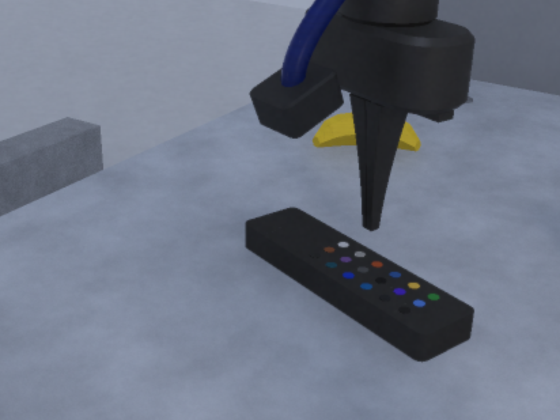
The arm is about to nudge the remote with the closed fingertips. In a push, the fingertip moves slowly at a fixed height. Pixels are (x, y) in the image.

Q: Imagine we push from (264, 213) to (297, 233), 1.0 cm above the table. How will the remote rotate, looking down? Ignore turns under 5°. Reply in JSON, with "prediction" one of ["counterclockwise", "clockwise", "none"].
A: {"prediction": "none"}
